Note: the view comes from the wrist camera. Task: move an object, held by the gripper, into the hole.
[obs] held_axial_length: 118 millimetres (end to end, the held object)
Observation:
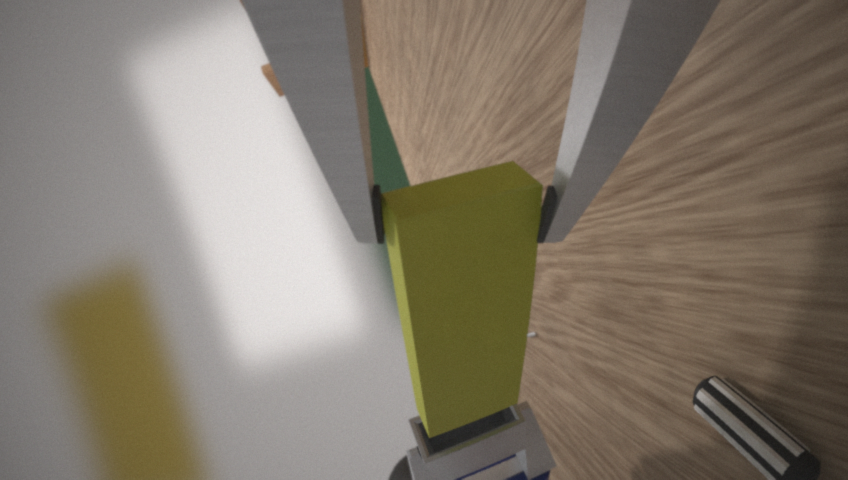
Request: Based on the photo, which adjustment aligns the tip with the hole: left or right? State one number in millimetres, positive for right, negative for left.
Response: -3
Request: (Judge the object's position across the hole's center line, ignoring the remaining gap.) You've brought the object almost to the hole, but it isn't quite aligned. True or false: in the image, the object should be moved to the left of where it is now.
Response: True
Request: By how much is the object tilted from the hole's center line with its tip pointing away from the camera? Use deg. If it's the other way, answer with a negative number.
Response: -6
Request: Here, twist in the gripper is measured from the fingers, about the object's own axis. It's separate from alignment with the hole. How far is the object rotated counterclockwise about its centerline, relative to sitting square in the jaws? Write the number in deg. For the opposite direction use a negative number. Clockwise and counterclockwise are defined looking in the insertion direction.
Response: 20
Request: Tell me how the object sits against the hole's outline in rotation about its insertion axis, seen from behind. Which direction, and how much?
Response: Counterclockwise, 2 degrees
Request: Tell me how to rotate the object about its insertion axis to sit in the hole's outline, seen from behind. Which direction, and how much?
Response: Clockwise, 2 degrees
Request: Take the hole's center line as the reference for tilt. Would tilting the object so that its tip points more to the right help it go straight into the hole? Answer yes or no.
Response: yes
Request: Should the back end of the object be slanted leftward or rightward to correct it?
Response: It should be slanted leftward.
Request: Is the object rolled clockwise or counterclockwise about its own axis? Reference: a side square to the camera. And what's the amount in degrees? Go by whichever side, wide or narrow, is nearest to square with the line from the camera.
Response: 23° counterclockwise
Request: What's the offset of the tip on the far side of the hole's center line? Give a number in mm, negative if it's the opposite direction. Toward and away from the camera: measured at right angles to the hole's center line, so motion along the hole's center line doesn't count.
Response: 0
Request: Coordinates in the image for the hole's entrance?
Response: (465, 421)
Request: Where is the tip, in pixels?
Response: (467, 407)
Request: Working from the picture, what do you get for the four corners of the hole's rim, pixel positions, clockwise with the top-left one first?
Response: (417, 422), (500, 388), (515, 418), (429, 454)
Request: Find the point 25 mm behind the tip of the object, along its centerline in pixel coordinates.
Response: (466, 378)
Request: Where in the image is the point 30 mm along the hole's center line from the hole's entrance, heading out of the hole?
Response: (458, 398)
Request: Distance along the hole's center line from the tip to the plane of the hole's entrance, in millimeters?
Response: 16 mm
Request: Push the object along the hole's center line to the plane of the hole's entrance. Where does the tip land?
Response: (470, 419)
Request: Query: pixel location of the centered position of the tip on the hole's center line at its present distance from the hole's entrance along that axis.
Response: (462, 410)
